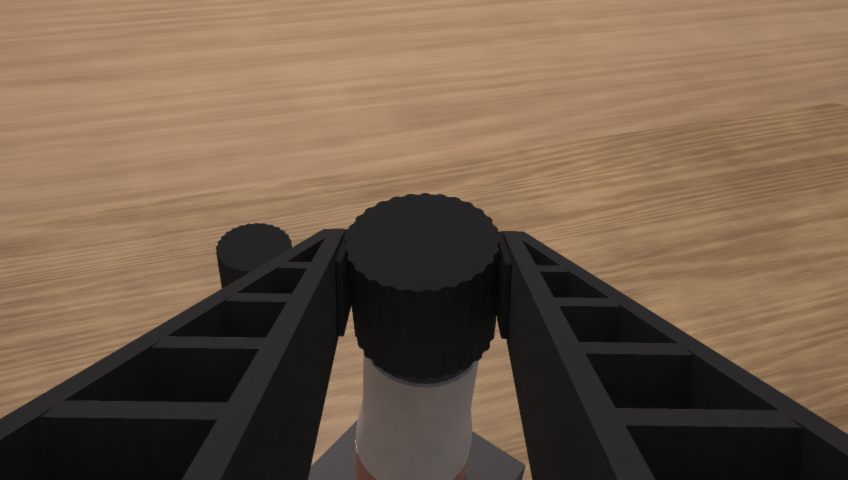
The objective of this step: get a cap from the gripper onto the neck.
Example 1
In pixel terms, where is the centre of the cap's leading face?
(424, 324)

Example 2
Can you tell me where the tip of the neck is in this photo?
(422, 338)

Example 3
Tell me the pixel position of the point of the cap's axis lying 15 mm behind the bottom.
(423, 272)

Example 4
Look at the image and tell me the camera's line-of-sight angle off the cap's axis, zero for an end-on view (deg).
44°

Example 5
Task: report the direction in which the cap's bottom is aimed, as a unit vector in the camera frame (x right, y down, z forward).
[0.03, 0.77, 0.63]

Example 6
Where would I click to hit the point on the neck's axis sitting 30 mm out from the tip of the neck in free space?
(432, 233)

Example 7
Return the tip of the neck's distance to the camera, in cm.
16.3 cm

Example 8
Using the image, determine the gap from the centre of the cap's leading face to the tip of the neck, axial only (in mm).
4 mm

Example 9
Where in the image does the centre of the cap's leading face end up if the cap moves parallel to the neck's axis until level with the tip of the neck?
(423, 335)

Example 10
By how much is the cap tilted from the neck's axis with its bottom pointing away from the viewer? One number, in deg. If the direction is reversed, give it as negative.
-1

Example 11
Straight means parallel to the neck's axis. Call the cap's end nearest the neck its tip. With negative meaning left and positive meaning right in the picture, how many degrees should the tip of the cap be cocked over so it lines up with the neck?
-5°
